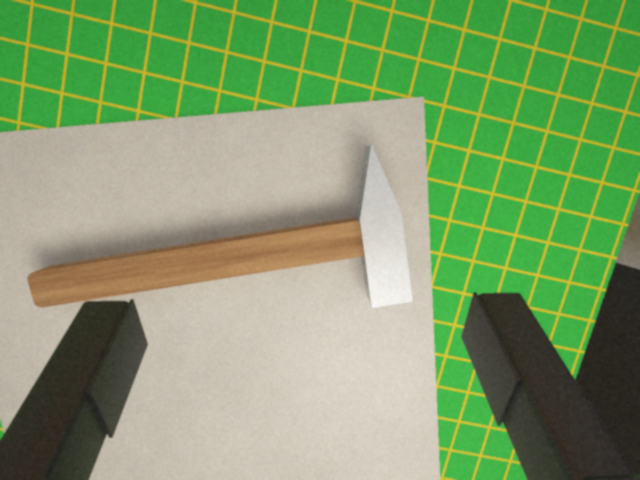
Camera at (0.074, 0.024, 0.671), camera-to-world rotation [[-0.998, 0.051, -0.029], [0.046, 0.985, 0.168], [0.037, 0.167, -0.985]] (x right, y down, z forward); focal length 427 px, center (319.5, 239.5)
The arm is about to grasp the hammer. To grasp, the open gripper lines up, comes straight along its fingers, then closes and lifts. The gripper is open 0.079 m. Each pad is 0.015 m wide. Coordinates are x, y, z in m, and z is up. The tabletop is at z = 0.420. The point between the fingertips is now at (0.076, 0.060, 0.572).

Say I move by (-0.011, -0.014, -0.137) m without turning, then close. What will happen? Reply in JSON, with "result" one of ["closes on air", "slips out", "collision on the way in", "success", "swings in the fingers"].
{"result": "collision on the way in"}

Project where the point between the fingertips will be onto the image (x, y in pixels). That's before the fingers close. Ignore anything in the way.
(324, 206)

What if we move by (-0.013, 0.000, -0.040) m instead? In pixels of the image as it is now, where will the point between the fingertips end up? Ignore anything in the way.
(344, 275)

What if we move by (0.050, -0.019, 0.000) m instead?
(86, 253)

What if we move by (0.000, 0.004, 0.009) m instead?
(307, 348)
